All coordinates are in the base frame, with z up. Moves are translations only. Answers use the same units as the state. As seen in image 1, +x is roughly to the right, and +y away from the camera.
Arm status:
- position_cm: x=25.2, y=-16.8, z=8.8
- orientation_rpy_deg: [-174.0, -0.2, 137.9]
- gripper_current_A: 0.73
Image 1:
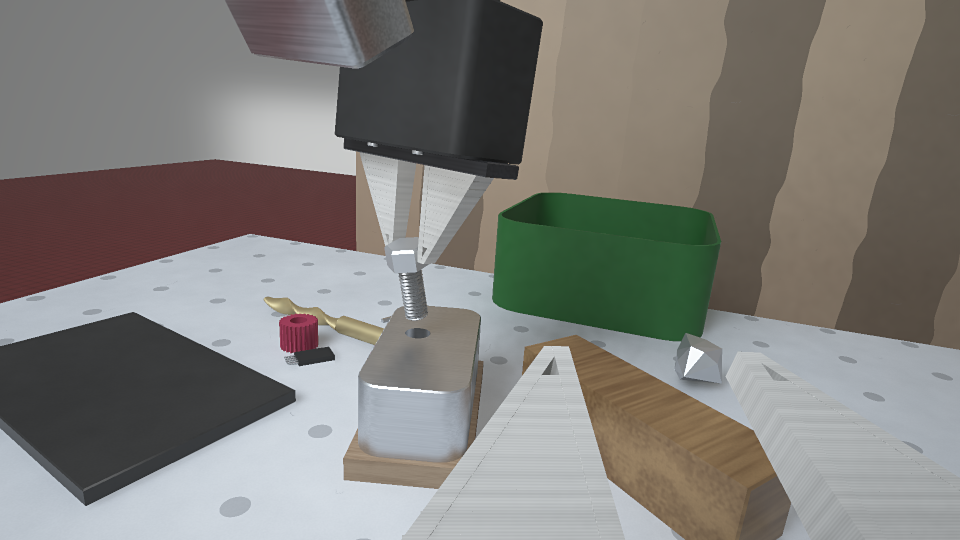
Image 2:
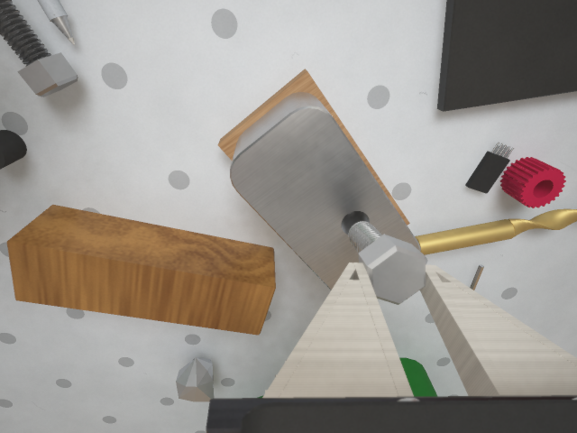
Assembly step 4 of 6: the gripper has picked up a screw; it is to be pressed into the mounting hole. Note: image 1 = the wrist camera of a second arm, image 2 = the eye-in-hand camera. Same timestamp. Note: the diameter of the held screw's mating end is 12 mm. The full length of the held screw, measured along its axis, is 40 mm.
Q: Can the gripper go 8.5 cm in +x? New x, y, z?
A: x=33.7, y=-16.8, z=8.8
